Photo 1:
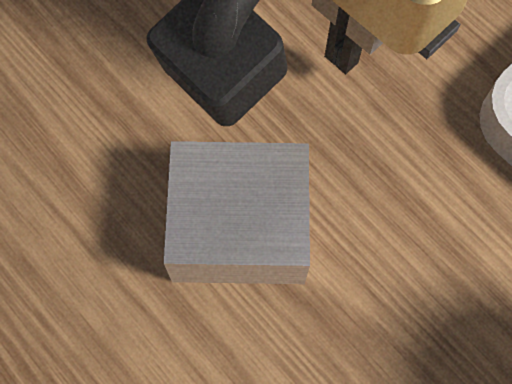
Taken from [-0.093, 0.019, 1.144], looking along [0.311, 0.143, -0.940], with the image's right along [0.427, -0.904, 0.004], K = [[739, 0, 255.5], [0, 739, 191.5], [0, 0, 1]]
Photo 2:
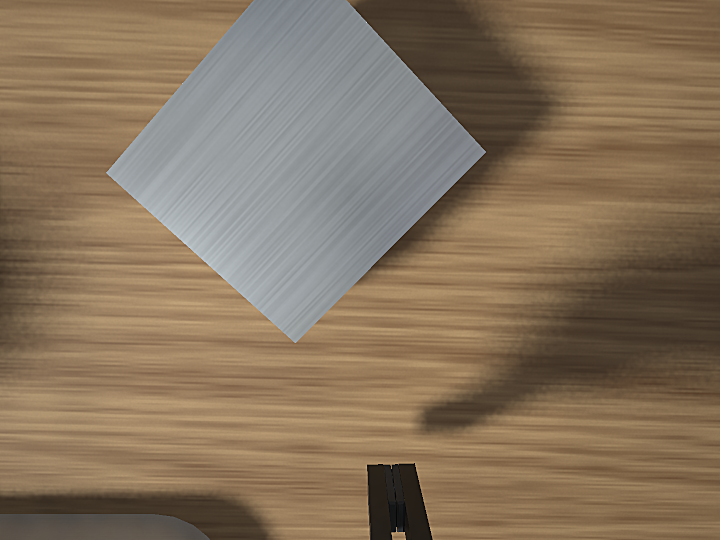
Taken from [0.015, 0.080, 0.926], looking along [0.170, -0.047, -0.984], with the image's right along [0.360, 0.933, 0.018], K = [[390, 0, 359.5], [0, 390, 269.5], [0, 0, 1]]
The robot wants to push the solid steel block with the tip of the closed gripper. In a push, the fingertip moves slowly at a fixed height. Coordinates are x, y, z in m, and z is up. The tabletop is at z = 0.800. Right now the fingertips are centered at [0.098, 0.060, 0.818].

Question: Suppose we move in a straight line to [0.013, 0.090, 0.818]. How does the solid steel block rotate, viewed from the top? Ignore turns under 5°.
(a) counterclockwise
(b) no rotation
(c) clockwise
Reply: a
